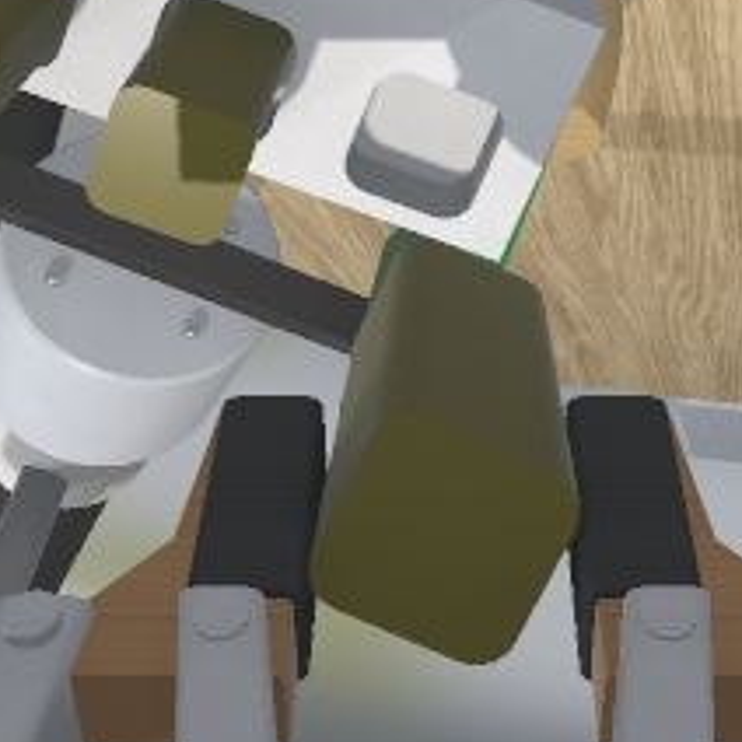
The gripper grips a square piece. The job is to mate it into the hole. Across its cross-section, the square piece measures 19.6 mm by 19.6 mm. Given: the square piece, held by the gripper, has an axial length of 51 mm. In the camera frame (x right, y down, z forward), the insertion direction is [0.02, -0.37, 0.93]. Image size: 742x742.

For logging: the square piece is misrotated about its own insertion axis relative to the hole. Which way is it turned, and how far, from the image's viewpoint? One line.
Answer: clockwise 3.4 degrees
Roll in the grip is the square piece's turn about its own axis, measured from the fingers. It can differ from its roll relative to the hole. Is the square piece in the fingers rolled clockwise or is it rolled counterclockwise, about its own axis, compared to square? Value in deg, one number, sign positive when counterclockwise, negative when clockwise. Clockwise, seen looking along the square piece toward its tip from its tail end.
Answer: -25.1
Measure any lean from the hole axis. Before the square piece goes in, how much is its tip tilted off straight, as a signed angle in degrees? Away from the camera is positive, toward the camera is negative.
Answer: +9.8°
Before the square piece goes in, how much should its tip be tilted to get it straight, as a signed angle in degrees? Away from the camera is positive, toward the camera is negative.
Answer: -9.8°
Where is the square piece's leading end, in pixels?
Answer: (448, 329)
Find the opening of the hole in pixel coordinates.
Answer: (423, 146)
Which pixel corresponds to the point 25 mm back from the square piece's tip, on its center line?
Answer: (446, 415)
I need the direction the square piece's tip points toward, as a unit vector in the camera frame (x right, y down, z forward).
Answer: [0.01, -0.21, 0.98]
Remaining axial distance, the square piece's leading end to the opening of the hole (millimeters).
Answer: 58 mm
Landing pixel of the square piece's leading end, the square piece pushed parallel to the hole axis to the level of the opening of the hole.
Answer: (453, 142)
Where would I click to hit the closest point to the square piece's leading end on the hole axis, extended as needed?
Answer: (409, 334)
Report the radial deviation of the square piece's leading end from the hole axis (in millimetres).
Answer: 5
